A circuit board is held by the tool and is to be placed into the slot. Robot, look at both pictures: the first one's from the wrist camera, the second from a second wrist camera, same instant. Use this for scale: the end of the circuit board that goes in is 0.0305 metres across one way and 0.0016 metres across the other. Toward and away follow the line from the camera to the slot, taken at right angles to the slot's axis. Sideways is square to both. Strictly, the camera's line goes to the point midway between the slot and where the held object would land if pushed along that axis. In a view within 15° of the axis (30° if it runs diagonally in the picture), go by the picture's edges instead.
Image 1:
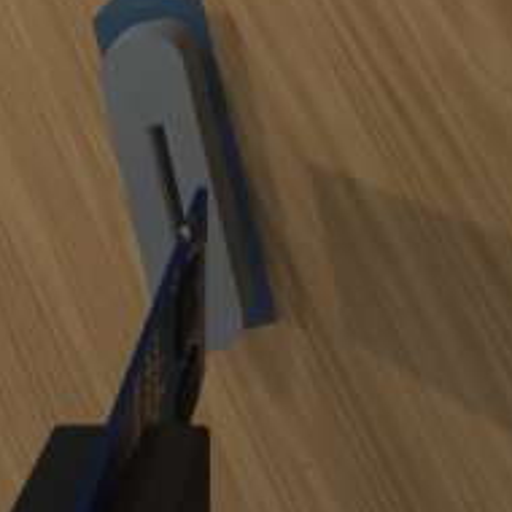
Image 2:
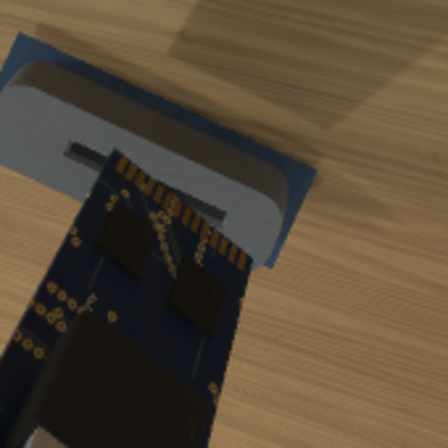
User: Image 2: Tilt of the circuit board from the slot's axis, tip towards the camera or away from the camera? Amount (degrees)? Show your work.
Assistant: Tip at [181, 206]
20 mm back along its center line: [144, 303]
If it were straight, that would be at [139, 313]
The difference has a component of 10.1 px towards the camera
At about 6.72 px/mm, that's 10.1 / 6.72 = 1.5 mm
Its back end leans asin(1.5 / 20) = 4° that way, so its tip points away from the camera
Answer: Away, 4 degrees
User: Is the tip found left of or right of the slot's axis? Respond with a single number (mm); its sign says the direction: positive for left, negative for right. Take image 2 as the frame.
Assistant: -7.1
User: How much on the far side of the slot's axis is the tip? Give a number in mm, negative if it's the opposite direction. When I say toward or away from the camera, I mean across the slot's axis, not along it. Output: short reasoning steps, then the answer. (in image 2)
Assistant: Image 2: tip at [181, 206], slot at [146, 184]
Image 1: tip at [202, 277], slot at [176, 212]
Let g be the gap along the axis, d the offset away from image 2's camera, and s the offset to the right in image 2
s ≈ 7.1 mm
In image 2 it looks 0.7 mm out along the axis: 0.65 g + 0.76 d - 0.02 s = 0.7
In image 1 it looks 8.7 mm across the axis (right is positive): -0.75 d + 0.66 s = 8.7
Solving: g = 7.6 mm, d = -5.4 mm
Answer: -5.4
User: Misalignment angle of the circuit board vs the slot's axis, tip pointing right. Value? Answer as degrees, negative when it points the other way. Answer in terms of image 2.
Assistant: 0
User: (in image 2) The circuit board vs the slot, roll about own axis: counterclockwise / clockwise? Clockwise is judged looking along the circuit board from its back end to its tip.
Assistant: Clockwise
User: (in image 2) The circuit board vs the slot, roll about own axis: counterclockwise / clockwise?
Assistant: Clockwise
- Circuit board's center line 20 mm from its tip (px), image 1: [167, 382]
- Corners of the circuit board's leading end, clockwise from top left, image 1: [197, 186], [207, 186], [206, 369], [196, 369]
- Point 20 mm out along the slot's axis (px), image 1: [130, 304]
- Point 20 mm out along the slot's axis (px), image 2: [102, 282]
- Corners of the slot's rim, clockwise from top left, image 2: [71, 143], [226, 215], [221, 225], [67, 153]
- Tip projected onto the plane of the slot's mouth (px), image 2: [194, 172]
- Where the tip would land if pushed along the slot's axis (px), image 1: [216, 244]
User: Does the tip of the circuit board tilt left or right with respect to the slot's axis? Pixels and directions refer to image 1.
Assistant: Left
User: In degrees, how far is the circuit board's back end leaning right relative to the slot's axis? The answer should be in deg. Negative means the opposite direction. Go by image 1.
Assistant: 4
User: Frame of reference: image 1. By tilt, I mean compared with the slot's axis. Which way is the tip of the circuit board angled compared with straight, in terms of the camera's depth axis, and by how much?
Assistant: Away from the camera, 3°
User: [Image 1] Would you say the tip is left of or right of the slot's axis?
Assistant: Right
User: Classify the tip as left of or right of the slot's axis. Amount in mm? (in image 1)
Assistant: Right, 8.7 mm
